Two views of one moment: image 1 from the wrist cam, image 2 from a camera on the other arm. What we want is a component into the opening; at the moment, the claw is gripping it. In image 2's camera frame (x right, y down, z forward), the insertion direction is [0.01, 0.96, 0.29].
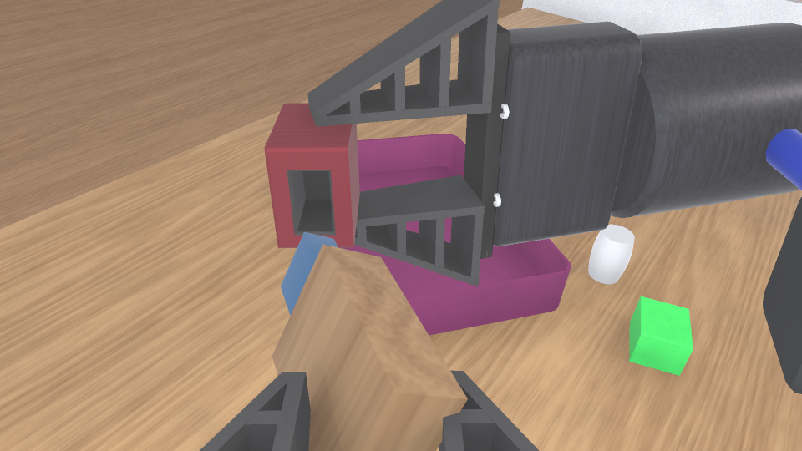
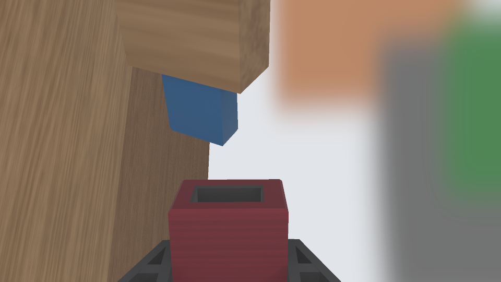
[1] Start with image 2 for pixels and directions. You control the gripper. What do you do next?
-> Tilt the component's tail end 20° further from the camera, pivoting on its tip. Roll it 27° anticlockwise, as seen from its tail end. Move the component 6.8 mm to the right. Then guide it straight in.

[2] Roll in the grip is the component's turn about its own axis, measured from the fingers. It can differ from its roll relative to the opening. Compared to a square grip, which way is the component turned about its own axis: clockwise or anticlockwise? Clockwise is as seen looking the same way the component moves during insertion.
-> Clockwise

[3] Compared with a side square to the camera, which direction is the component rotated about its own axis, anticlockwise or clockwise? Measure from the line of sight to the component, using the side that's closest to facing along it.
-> Clockwise
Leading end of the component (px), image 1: (306, 261)
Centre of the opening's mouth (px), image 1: (312, 203)
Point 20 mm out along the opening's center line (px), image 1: (303, 239)
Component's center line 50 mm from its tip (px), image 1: (358, 384)
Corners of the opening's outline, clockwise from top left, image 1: (289, 172), (328, 172), (333, 232), (296, 233)
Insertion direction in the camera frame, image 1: [0.00, -0.53, 0.85]
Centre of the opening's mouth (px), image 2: (228, 193)
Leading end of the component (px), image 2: (204, 130)
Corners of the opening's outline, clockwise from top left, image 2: (197, 186), (260, 185), (261, 200), (192, 201)
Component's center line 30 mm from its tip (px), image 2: (195, 36)
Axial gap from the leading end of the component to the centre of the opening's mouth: 20.9 mm
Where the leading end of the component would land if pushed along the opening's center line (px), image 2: (206, 193)
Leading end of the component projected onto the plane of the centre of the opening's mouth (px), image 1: (314, 222)

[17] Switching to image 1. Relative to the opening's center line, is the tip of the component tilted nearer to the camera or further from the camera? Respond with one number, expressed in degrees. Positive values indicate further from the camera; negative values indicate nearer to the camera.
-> +6
